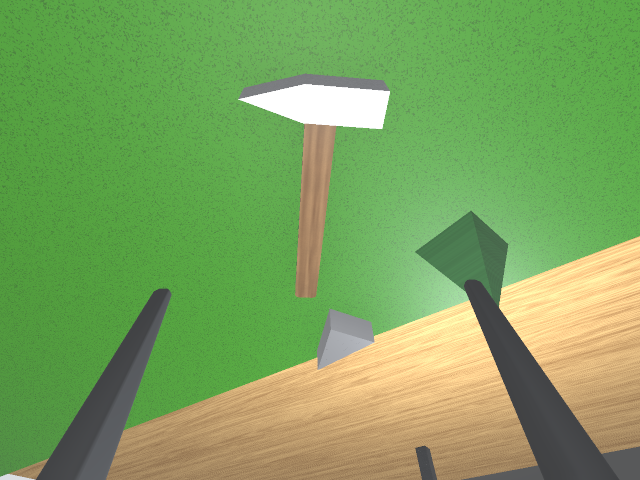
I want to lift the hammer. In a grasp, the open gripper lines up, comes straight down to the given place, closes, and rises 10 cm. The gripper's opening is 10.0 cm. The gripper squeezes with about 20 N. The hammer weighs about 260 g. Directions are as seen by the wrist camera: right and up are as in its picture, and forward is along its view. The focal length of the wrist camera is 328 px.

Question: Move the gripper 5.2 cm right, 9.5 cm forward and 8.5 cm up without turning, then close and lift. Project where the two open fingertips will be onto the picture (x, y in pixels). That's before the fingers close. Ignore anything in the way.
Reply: (322, 133) and (481, 129)

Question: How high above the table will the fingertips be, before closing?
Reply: 0.9 cm

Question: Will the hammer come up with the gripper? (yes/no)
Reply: no

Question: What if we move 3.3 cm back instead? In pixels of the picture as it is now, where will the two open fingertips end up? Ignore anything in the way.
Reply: (107, 314) and (525, 302)

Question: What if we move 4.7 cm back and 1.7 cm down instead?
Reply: (59, 417) and (570, 400)

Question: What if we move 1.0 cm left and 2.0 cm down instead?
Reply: (142, 350) and (436, 341)

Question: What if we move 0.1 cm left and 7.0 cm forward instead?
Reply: (227, 271) and (407, 266)

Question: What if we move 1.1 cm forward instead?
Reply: (183, 287) and (451, 279)

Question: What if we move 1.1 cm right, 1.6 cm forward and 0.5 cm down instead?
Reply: (217, 298) and (475, 290)

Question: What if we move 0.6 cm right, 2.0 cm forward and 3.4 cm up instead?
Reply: (207, 200) and (456, 193)
